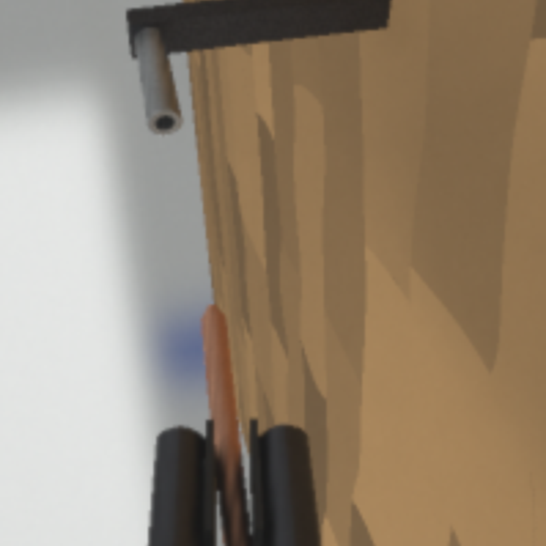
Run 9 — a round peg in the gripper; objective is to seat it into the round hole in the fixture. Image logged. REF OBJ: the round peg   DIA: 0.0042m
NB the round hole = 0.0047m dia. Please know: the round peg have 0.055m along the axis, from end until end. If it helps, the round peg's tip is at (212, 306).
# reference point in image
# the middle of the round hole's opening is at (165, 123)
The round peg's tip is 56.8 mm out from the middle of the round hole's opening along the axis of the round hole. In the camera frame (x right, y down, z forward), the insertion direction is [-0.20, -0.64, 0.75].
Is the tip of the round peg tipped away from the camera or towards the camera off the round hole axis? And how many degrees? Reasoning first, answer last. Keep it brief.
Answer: If it were straight, the round peg would be seen about 58° from end-on
It's seen about 62° from end-on
Its tail end leans 62 - 58 = 4° away from the camera, so its tip points towards the camera
So: Towards, 4°

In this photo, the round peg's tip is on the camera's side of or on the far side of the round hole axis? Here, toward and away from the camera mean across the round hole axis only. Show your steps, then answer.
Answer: Tip at (212, 306), round hole at (165, 123)
Gap along the axis ≈ 56.8 mm
Pushed straight in, it lands at (167, 93)
Its miss has a component of 28.7 px towards the camera
Scale that way ≈ 3.3 px/mm
Offset = 28.7 / 3.3 = 8.7 mm
So: Camera's side

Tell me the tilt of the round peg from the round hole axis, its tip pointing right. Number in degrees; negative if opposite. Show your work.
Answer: Tip at (212, 306)
30 mm back along its center line: (230, 478)
If it were straight, that would be at (250, 471)
The difference has a component of 20.6 px left
At about 6.87 px/mm, that's 20.6 / 6.87 = 3.0 mm
Its tail end leans asin(3.0 / 30) = 6° that way, so its tip points right
So: 6

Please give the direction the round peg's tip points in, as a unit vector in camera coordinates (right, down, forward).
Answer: [-0.10, -0.70, 0.71]

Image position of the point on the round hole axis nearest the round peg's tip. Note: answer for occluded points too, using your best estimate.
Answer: (206, 333)
